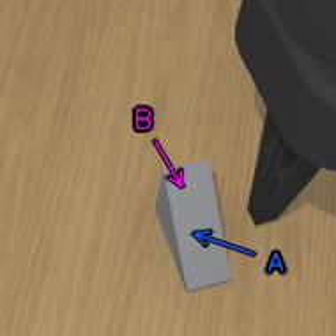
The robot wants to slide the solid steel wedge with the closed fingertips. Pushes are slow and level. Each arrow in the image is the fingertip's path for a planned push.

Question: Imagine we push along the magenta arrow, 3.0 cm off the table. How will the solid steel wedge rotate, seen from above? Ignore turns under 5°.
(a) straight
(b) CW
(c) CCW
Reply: a
